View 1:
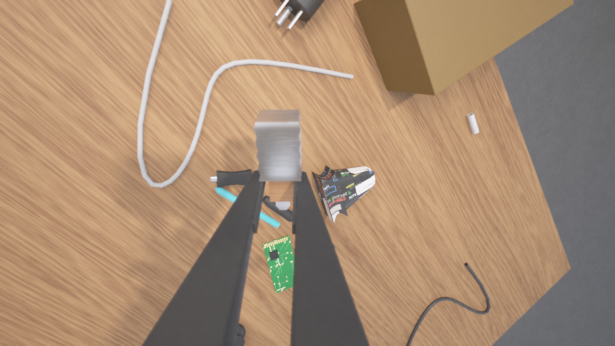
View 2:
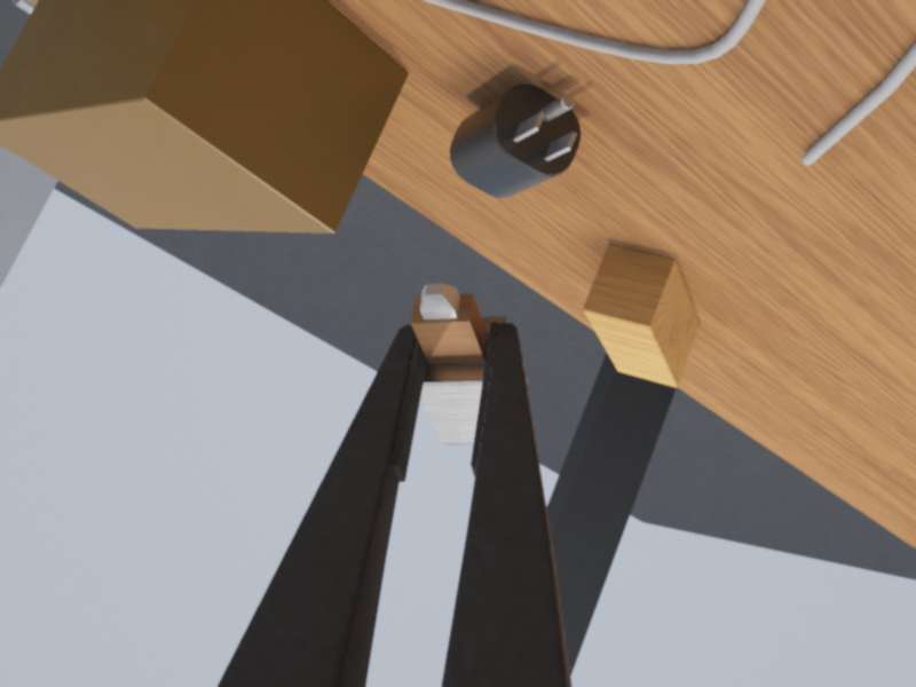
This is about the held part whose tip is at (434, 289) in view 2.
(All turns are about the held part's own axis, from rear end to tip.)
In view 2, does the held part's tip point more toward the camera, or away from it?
Toward
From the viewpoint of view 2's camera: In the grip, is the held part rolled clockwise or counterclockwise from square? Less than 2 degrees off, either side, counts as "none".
none
